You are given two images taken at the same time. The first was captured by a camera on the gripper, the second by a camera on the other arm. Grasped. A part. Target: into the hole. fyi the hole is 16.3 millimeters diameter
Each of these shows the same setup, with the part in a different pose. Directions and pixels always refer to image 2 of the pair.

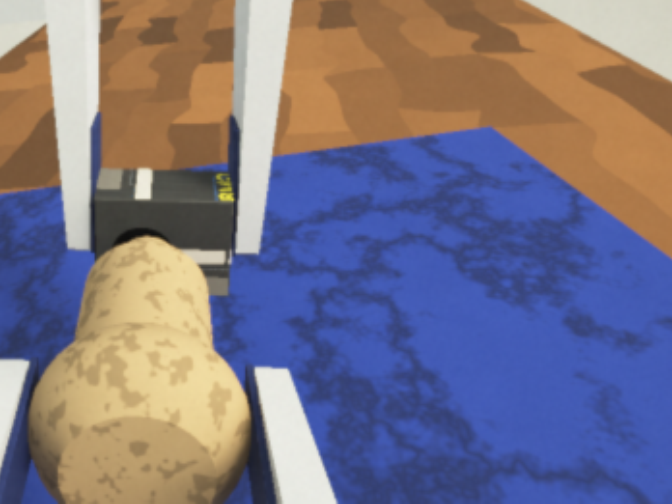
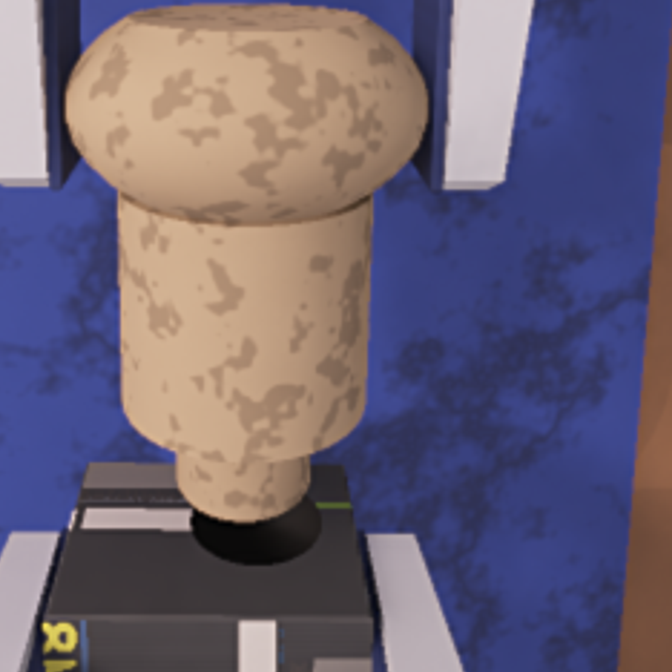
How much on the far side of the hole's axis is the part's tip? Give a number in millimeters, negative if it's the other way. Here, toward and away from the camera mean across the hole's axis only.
-3.1

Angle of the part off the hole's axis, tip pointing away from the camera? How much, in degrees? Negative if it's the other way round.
0

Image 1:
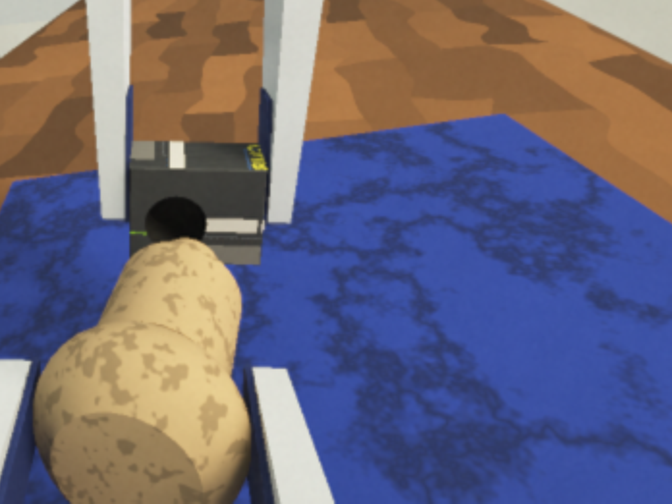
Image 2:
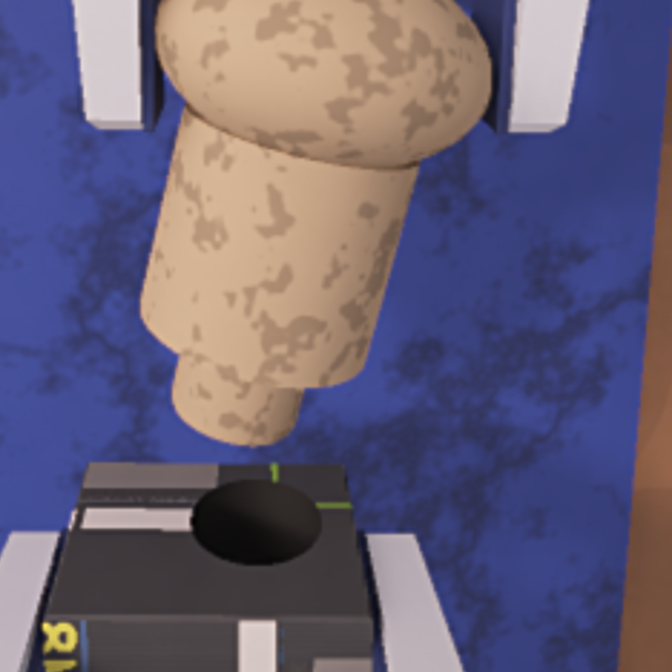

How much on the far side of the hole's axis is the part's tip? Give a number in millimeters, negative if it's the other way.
3.0

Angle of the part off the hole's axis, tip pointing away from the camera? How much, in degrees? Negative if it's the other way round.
-1

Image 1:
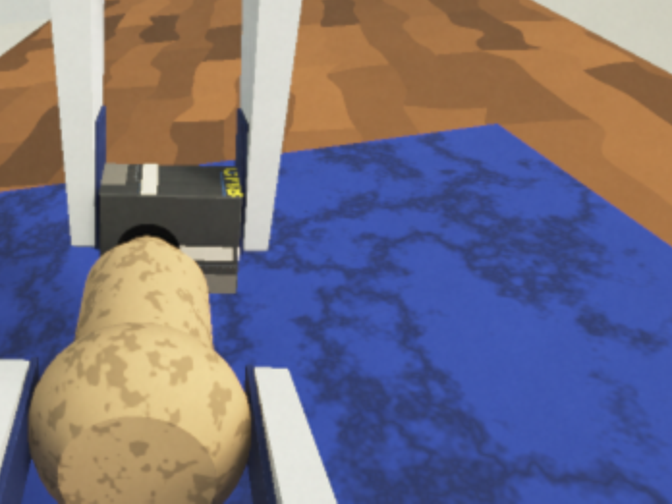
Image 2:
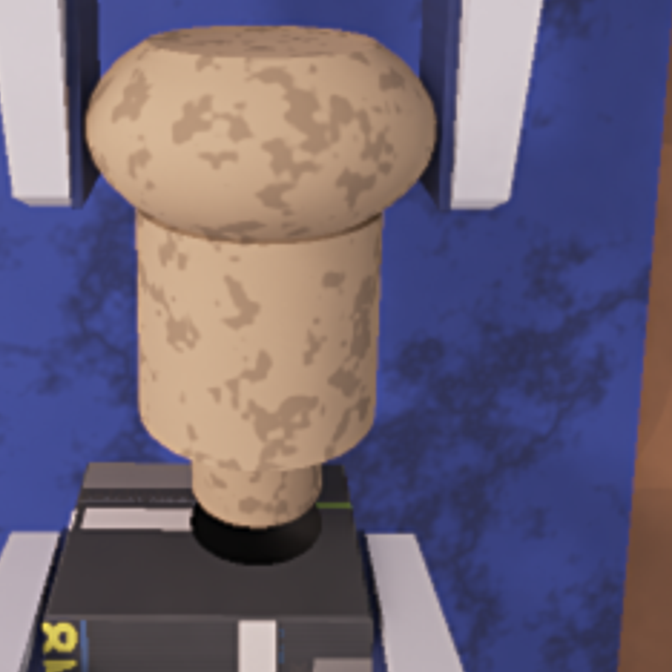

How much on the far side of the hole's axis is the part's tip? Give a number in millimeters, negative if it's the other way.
0.0

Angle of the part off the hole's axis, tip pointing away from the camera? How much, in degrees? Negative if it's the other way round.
0

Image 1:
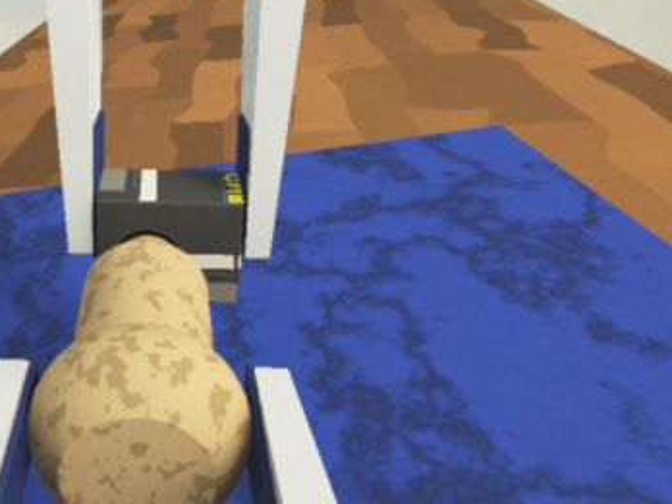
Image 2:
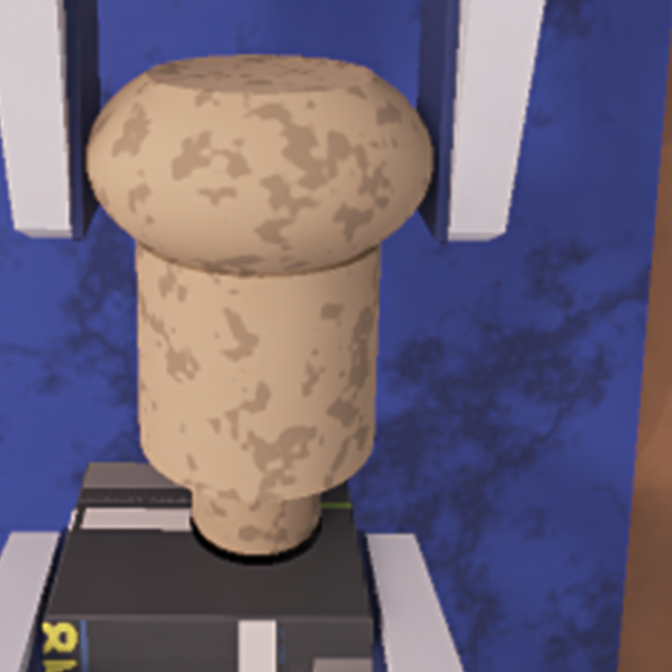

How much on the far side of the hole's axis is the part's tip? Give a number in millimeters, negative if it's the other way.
0.0

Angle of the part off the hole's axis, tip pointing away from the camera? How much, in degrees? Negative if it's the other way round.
0

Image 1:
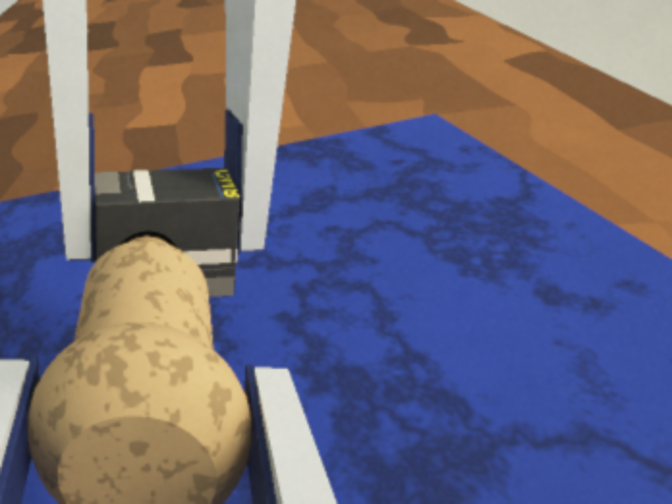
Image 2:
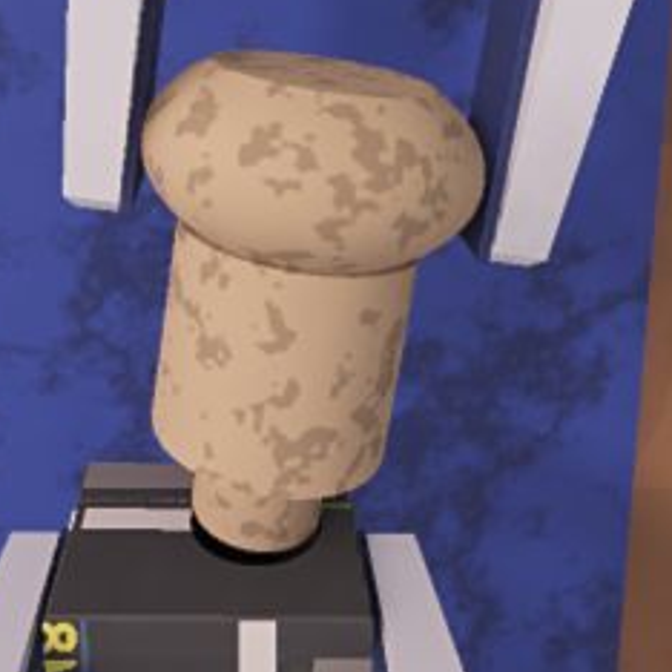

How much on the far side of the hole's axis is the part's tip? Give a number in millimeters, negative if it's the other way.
-0.1

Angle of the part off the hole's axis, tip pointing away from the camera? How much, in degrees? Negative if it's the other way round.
-1
